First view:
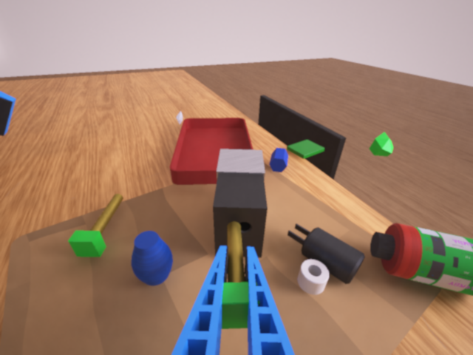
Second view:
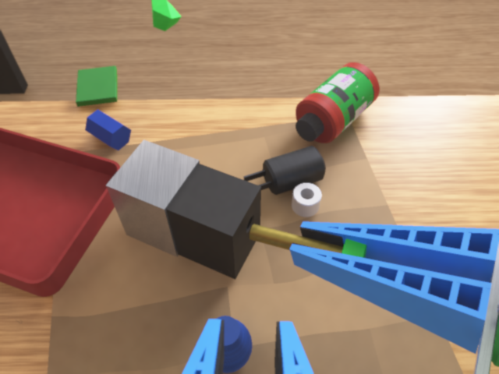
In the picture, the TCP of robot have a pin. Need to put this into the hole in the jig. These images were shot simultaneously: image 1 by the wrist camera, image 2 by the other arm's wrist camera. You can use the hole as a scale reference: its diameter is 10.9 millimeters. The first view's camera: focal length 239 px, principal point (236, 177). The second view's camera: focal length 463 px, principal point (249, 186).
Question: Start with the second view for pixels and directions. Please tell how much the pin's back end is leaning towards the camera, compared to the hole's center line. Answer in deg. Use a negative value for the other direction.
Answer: 5
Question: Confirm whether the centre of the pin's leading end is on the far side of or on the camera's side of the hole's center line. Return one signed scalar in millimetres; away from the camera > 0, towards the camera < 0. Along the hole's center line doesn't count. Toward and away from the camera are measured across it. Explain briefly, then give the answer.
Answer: The second view: leading end at (251, 231), hole at (250, 224)
The first view: leading end at (233, 226), hole at (244, 227)
Let g be the gap along the axis, d the offset away from the second view's camera, and s the offset downward in the second view
s ≈ 4.5 mm
In the second view it looks 2.8 mm out along the axis: 0.97 g + 0.23 d = 2.8
In the first view it looks -8.3 mm across the axis (right is positive): 0.46 d - 0.89 s = -8.3
Solving: g = 5.1 mm, d = -9.3 mm
Answer: -9.3
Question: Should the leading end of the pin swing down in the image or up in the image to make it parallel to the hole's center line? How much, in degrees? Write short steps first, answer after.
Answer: Leading end at (251, 231)
20 mm back along its center line: (280, 239)
If it were straight, that would be at (279, 242)
The difference has a component of 3.6 px up in the image
At about 1.54 px/mm, that's 3.6 / 1.54 = 2.3 mm
Its back end leans asin(2.3 / 20) = 7° that way, so its leading end points down in the image
Answer: 7° up
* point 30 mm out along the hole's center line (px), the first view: (244, 257)
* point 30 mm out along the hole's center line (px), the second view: (290, 240)
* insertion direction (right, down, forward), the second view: [-0.90, -0.34, 0.26]
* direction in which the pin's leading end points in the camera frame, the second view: [-0.92, -0.21, 0.33]
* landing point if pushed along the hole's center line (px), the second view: (244, 228)
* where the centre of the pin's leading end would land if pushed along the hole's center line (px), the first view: (234, 221)
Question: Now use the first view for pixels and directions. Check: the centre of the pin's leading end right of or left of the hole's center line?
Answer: left
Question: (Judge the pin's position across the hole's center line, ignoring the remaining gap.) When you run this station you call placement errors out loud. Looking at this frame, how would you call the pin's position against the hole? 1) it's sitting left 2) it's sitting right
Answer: 1
